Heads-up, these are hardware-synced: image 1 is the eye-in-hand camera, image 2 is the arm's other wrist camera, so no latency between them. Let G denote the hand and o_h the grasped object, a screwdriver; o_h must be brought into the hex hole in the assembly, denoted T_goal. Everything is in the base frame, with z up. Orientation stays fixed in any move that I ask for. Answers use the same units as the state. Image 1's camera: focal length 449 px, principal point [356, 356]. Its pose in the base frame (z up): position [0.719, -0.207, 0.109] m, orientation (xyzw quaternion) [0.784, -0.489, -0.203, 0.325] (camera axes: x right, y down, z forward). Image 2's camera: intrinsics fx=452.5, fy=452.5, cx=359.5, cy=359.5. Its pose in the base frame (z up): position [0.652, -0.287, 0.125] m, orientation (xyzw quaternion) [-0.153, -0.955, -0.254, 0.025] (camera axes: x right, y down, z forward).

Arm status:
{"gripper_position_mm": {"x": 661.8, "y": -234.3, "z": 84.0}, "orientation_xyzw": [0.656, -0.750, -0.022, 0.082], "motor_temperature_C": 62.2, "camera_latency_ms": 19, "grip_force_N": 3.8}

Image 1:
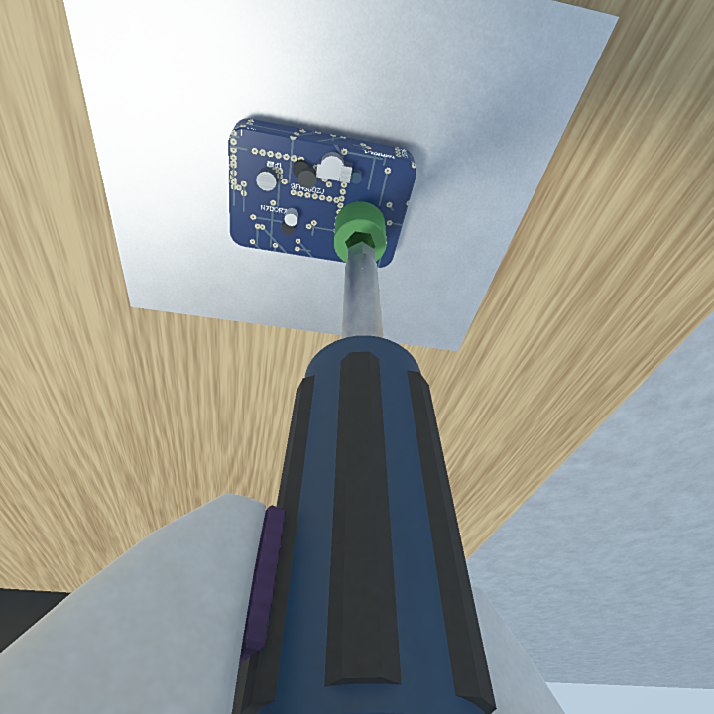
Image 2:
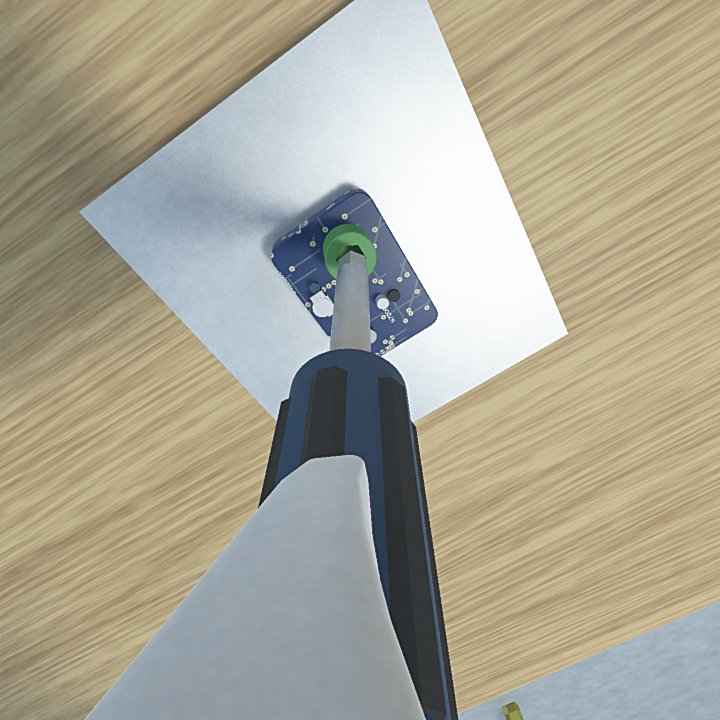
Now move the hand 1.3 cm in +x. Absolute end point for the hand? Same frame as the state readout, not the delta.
{"x": 674.8, "y": -234.3, "z": 84.0}
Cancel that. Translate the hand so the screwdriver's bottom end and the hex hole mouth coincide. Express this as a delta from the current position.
{"x": -0.1, "y": 0.2, "z": -6.5}
